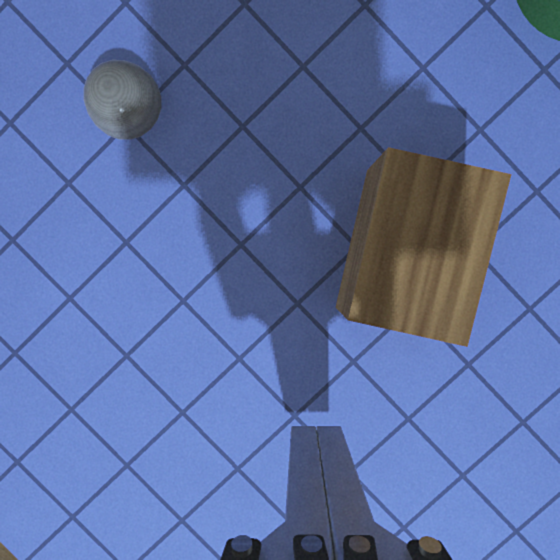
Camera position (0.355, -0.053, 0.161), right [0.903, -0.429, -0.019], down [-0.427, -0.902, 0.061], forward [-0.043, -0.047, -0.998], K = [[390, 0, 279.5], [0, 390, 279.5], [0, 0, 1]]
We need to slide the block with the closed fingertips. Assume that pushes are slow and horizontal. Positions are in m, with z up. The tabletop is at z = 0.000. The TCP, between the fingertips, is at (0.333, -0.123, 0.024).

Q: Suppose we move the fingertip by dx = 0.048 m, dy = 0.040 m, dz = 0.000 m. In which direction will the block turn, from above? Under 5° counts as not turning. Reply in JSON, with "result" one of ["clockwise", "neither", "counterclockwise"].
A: {"result": "neither"}
